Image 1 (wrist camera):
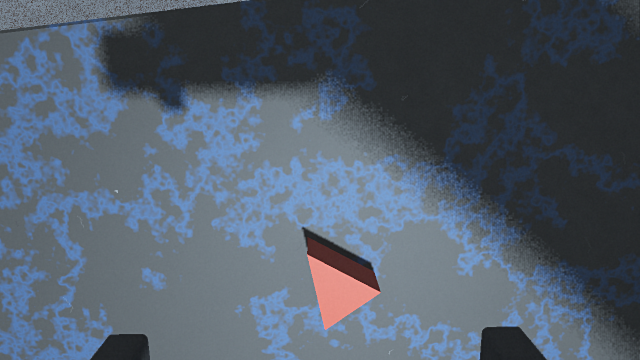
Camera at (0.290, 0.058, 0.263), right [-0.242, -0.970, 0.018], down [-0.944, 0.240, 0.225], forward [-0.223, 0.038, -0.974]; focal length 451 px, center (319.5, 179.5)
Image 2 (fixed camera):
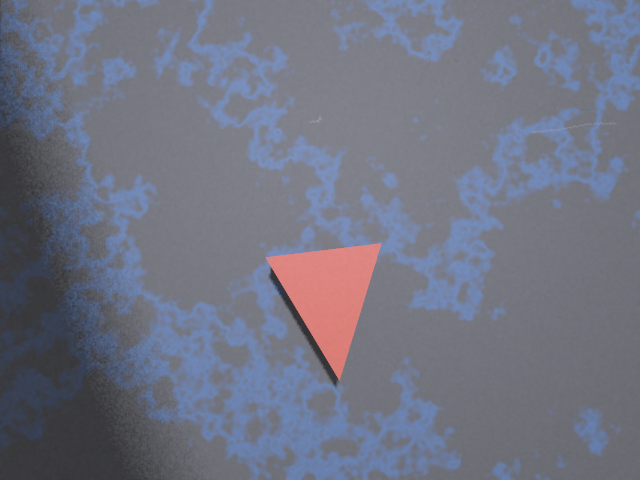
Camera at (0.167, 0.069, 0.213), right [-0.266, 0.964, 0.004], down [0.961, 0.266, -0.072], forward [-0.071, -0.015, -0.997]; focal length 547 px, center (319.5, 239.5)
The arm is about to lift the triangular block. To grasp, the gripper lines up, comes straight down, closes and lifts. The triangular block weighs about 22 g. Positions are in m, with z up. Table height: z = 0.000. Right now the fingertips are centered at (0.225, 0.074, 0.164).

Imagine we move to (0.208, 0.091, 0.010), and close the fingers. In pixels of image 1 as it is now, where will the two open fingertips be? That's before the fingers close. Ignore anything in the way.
(223, 229) and (360, 227)

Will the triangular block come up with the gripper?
No
